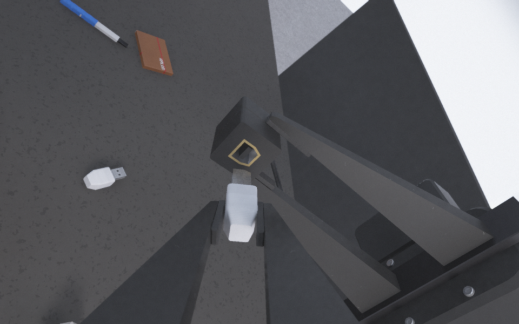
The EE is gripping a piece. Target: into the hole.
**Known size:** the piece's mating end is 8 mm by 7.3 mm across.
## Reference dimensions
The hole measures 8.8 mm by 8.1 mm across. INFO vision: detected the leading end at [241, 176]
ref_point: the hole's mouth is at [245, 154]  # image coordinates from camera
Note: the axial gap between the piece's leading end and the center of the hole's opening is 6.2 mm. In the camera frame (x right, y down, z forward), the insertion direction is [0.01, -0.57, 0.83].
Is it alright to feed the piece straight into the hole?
No. Swing the piece's tail end 2° toward the viewer, pivoting on its leading end. Roll it 32° clockwise, as seen from its tail end. Move the piece 1.1 mm to the right and 7.1 mm toward the viewer. Then guide it straight in.
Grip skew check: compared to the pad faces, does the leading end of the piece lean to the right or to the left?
Left
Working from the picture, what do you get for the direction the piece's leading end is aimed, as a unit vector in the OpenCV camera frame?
[-0.02, -0.60, 0.80]
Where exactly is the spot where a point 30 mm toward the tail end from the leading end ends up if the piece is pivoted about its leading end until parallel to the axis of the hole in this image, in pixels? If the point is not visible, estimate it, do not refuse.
[237, 229]
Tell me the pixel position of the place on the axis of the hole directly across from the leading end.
[244, 162]
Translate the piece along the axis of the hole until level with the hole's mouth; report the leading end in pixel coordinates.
[241, 168]
